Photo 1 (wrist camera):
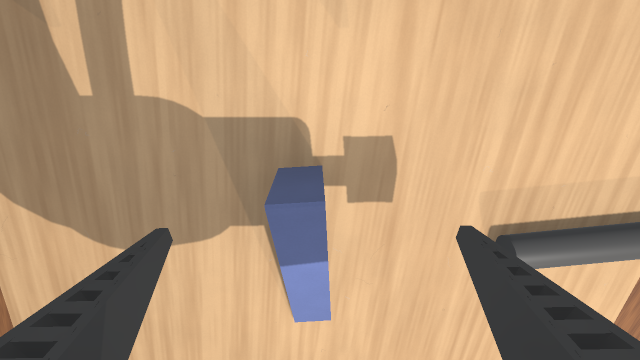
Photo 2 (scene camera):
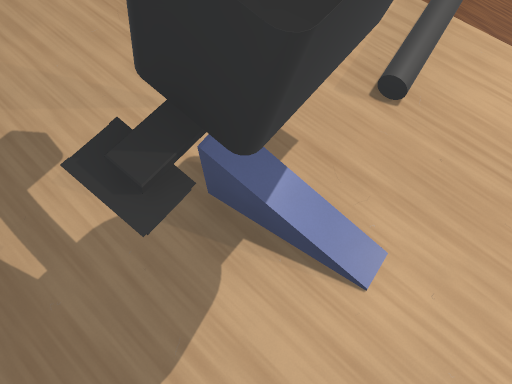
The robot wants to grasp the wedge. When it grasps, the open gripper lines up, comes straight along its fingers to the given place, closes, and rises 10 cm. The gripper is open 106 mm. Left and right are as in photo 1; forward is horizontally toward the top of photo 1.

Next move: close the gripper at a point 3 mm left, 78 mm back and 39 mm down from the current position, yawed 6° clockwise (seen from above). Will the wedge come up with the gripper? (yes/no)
no
